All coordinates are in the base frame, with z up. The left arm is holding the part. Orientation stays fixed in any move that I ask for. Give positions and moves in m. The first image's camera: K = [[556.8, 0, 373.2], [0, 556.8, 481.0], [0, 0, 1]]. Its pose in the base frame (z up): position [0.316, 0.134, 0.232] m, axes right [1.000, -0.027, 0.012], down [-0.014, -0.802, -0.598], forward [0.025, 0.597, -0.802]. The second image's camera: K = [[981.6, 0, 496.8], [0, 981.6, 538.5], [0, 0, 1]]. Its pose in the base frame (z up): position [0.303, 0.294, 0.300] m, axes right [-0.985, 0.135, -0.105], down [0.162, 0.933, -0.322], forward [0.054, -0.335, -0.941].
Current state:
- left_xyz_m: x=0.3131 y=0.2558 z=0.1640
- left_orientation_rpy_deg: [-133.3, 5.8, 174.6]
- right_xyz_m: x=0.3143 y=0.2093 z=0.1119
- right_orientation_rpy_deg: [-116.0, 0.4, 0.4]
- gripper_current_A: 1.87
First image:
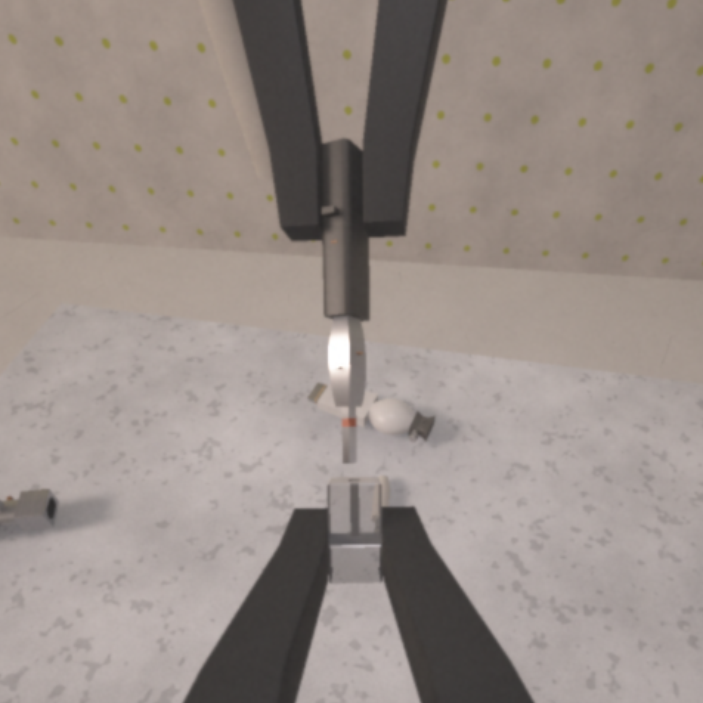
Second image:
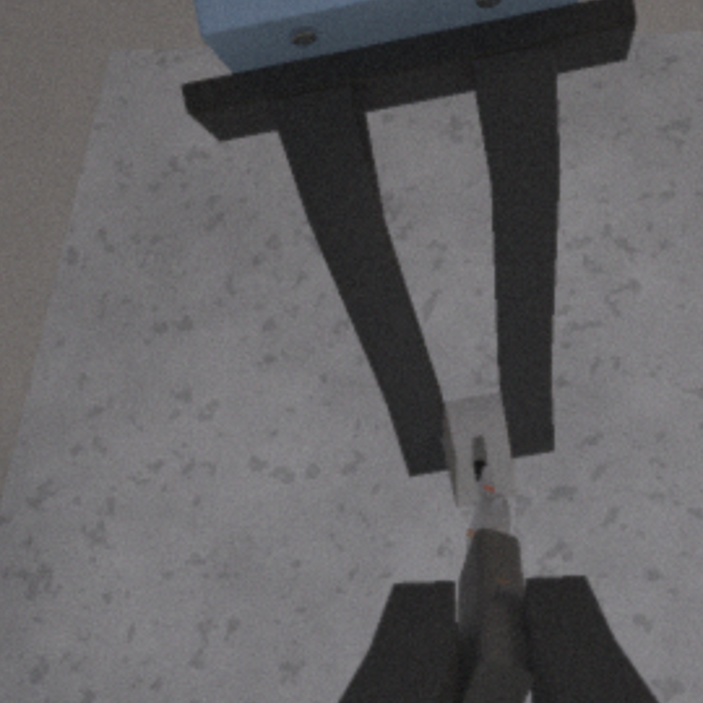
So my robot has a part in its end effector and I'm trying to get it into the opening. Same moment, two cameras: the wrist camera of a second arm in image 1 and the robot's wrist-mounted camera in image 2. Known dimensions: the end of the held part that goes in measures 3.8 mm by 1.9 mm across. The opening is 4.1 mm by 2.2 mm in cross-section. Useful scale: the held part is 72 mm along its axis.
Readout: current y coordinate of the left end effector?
0.2558 m
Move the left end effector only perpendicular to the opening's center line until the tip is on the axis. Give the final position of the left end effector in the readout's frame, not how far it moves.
x=0.3141 y=0.2562 z=0.1636
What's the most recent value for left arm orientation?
[-133.3, 5.8, 174.6]
